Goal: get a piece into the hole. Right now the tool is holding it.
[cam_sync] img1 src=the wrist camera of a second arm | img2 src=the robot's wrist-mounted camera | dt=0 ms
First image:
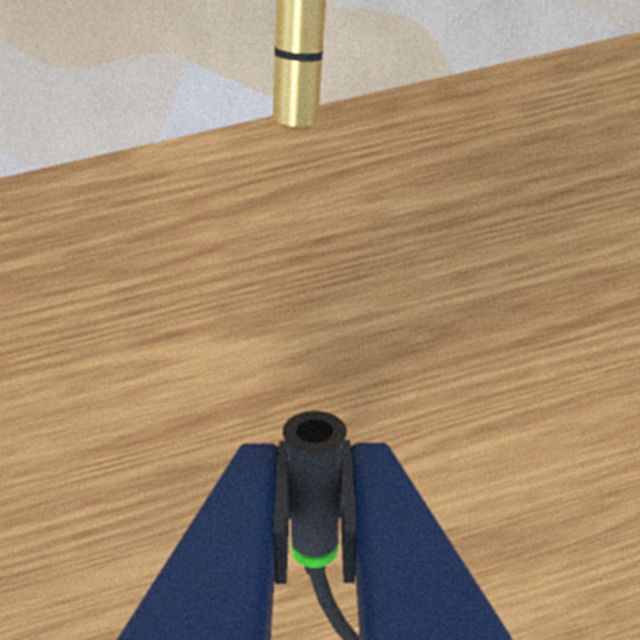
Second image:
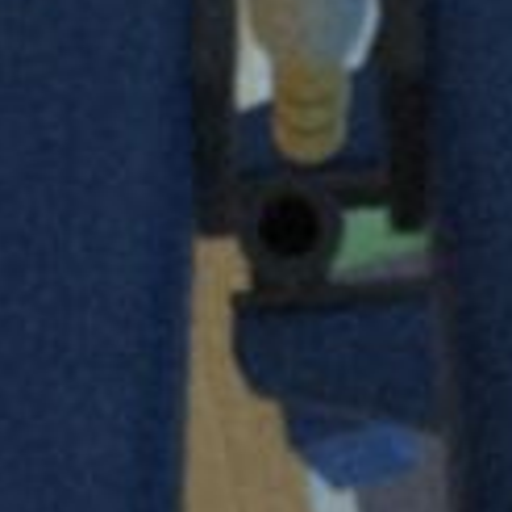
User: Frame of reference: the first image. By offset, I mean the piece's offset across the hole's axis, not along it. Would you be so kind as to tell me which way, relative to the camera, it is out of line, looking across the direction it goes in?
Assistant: Toward the camera
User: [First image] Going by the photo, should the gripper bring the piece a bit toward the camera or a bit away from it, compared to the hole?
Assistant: A bit away from the camera, 1.4 mm.
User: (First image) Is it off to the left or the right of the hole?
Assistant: left
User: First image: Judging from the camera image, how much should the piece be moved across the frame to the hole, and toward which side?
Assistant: 2.6 mm toward the right
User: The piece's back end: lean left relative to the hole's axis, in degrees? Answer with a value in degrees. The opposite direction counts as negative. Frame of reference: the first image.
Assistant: -4
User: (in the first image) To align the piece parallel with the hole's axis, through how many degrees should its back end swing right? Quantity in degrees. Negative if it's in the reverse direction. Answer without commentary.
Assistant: -4
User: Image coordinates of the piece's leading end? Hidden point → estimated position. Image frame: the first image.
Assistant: (295,126)
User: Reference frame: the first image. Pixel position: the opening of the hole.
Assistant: (314,431)
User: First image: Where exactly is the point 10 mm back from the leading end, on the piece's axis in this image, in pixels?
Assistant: (298,47)
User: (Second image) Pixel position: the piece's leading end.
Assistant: (309,129)
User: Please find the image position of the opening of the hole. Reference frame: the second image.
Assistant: (290,226)
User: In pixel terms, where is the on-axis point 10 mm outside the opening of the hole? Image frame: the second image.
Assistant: (290,208)
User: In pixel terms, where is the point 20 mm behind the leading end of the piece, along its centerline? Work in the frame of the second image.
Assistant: (308,54)
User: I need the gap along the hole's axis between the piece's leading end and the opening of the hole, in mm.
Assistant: 57.1
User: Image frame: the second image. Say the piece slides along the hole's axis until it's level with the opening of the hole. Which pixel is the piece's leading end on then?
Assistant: (303,249)
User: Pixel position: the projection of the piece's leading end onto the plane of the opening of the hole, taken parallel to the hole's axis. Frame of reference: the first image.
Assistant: (301,435)
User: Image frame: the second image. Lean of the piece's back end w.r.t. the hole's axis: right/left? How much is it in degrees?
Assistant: 1° left
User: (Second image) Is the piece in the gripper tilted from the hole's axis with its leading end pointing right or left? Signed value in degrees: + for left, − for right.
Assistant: -1
